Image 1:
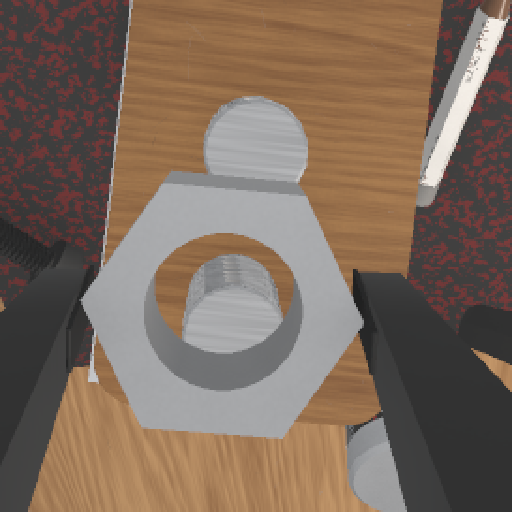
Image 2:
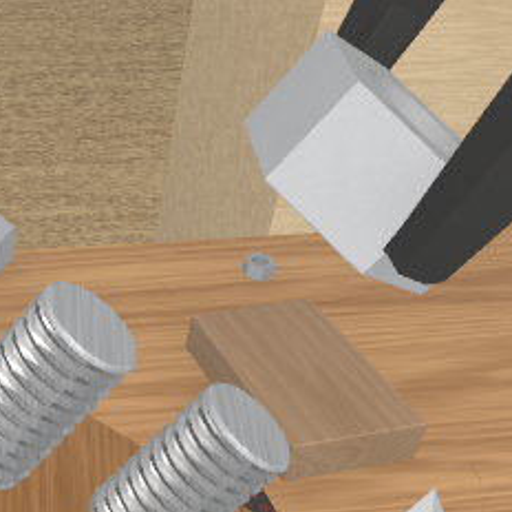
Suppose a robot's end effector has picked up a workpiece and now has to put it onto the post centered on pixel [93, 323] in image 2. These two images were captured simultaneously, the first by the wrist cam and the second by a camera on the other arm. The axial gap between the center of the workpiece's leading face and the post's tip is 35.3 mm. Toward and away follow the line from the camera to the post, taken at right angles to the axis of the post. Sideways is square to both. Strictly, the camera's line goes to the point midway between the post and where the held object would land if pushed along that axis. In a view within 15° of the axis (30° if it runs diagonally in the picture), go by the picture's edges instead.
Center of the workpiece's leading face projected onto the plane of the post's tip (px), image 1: (225, 243)
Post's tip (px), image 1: (233, 337)
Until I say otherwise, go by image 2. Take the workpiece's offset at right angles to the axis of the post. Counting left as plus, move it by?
13.8 mm
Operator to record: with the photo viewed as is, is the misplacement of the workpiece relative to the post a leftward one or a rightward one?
Rightward
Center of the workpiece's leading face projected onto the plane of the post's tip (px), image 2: (172, 362)
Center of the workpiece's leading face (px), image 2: (330, 208)
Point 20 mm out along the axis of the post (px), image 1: (234, 370)
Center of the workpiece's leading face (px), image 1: (224, 284)
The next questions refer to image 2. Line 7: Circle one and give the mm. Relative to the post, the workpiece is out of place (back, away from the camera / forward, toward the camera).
Back, away from the camera, 11.0 mm
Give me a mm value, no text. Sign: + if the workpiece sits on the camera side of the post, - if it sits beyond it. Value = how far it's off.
-11.0
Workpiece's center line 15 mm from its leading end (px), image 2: (410, 130)
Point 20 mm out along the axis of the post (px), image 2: (176, 233)
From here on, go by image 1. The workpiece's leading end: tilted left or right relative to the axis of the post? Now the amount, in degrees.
0°
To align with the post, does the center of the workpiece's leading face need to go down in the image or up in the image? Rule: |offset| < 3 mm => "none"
Down
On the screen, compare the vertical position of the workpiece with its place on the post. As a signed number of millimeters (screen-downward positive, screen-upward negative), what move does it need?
+17.6 mm
